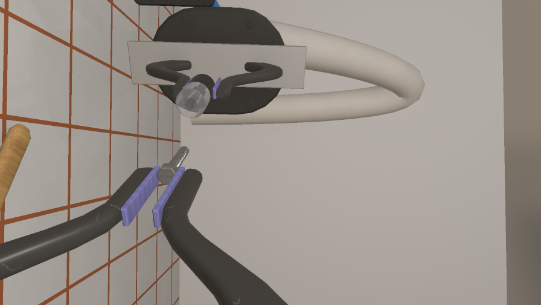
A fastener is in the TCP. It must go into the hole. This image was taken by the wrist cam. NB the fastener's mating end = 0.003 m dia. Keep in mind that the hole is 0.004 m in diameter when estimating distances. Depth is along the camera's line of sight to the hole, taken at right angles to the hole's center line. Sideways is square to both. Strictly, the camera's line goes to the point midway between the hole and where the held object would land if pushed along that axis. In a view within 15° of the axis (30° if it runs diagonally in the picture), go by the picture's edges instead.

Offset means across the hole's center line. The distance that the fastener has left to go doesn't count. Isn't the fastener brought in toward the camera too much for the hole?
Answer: No
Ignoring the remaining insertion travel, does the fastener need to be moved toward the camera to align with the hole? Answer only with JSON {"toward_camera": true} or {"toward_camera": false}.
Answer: {"toward_camera": true}
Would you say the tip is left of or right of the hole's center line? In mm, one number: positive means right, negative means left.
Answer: 5.6
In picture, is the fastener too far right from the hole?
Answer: Yes
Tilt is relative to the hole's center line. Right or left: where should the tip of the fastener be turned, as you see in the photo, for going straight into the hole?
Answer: left
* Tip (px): (184, 150)
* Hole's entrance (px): (190, 103)
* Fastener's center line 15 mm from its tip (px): (169, 172)
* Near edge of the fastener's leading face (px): (186, 146)
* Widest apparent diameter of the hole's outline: 13 px
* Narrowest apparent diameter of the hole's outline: 12 px
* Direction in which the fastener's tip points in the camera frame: [0.03, -0.36, 0.93]
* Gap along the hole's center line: 14.7 mm
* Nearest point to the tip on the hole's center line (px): (180, 117)
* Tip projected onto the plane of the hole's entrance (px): (193, 133)
